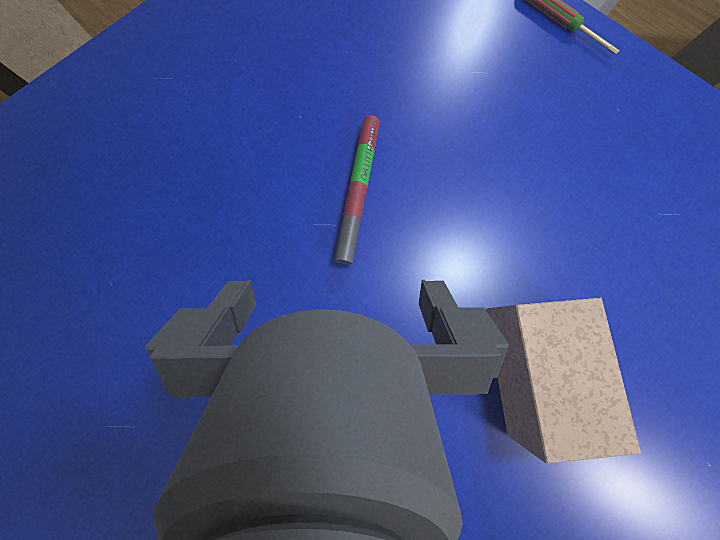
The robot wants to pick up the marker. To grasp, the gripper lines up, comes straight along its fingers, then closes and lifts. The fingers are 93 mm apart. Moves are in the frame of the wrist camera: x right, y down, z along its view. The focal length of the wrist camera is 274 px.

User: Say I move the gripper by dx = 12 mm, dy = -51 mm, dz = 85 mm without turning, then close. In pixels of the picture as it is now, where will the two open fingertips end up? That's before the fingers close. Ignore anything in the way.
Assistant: [306, 225] and [412, 225]

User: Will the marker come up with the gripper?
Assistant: Yes

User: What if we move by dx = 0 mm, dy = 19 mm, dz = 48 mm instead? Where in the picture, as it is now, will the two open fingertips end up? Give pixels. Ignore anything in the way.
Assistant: [279, 312] and [405, 312]

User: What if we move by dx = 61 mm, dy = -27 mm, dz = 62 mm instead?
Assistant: [362, 251] and [479, 251]

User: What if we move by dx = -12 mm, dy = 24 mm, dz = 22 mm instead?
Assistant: [248, 326] and [393, 326]

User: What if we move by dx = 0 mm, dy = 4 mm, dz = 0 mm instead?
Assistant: [254, 299] and [419, 298]

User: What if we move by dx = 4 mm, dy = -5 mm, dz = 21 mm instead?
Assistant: [273, 282] and [419, 281]

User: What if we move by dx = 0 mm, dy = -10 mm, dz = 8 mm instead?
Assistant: [259, 273] and [417, 273]

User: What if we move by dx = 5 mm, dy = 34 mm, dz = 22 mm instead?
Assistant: [274, 343] and [419, 342]

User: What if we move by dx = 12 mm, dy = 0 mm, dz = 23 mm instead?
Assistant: [286, 289] and [430, 288]
